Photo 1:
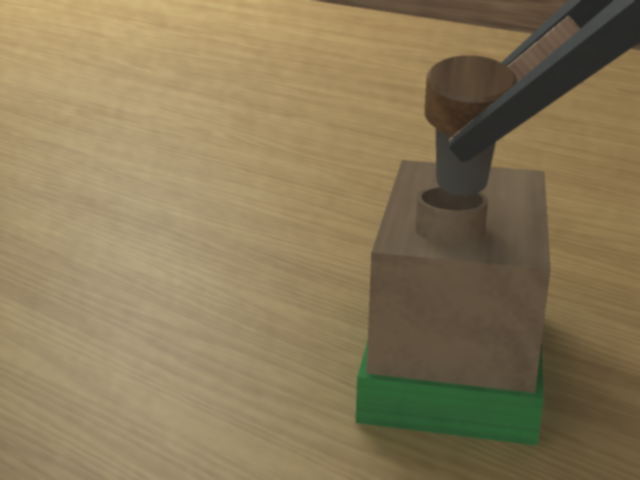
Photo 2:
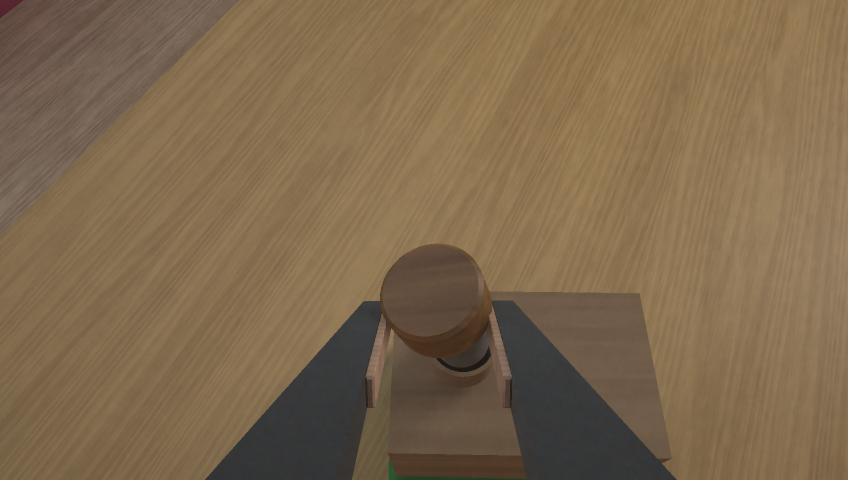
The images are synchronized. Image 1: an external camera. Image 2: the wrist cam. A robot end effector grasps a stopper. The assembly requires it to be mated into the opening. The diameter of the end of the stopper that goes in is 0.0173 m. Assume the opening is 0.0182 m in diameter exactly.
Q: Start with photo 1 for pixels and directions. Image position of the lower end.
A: [461, 180]
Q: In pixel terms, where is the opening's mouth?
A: [452, 198]
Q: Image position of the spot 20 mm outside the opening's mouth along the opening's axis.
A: [457, 133]
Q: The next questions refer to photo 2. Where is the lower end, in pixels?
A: [462, 341]
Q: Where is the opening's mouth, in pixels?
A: [462, 341]
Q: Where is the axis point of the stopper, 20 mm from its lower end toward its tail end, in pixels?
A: [445, 313]
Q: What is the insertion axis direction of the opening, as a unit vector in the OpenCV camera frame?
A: [0.01, 0.52, 0.86]
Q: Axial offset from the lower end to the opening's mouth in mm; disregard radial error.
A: 6 mm
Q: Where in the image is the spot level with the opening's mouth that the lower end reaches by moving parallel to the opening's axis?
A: [461, 348]
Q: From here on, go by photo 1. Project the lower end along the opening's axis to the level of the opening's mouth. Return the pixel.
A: [460, 199]
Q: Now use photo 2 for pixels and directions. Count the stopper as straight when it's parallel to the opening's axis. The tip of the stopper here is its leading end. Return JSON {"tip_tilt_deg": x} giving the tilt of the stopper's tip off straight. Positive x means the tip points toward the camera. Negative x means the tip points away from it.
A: {"tip_tilt_deg": -3.1}
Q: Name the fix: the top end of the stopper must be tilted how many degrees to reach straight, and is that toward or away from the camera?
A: 3.1 degrees away from the camera
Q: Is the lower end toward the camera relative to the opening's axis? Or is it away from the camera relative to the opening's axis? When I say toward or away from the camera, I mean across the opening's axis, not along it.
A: Toward
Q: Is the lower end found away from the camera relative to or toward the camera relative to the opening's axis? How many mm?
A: 2 mm toward
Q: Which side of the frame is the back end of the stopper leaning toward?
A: Left
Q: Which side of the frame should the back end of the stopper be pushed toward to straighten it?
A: Right
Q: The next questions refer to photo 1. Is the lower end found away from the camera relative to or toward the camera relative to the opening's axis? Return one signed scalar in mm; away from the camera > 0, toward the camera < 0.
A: 0
